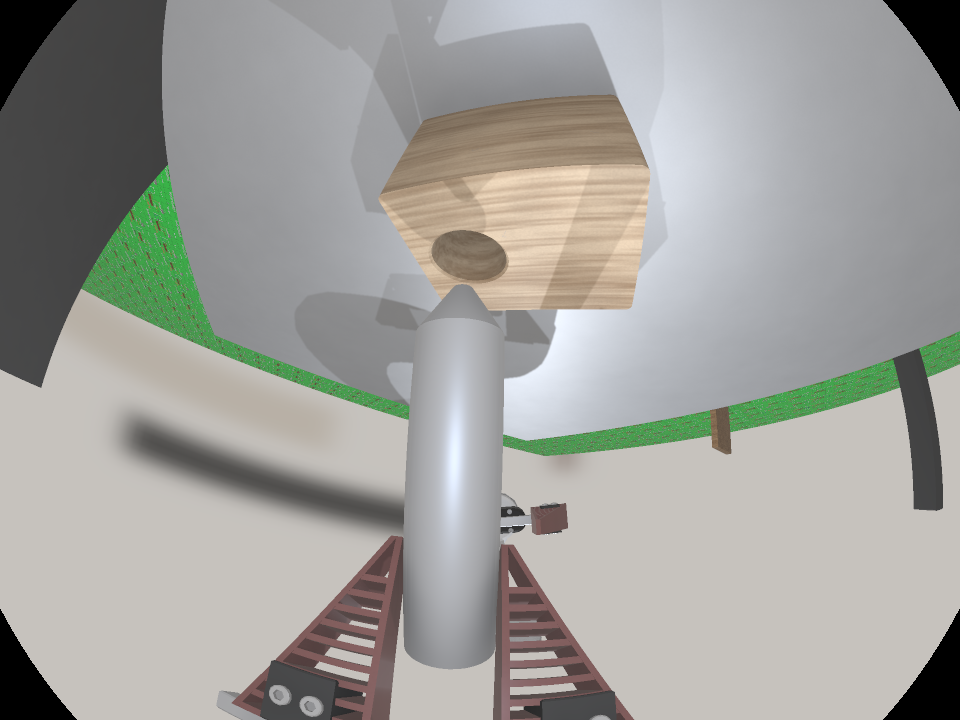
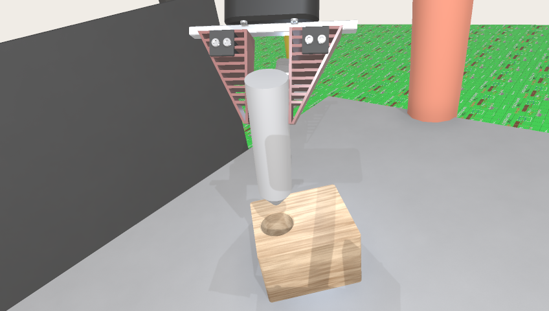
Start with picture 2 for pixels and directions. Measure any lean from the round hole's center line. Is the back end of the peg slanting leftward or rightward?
It slants rightward.
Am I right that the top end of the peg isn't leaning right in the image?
No
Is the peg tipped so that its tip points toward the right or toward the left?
Its tip points toward the left.
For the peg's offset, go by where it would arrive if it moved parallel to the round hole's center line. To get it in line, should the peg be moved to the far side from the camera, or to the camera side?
To the camera side, 6 mm.
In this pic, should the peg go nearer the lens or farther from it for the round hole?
Nearer
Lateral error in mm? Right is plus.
3 mm
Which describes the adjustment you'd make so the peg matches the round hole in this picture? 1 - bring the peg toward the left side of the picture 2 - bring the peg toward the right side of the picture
1
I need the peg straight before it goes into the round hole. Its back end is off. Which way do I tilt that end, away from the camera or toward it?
Away from the camera.
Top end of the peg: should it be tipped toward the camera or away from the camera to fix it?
away
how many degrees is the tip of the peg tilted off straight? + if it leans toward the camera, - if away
-8°
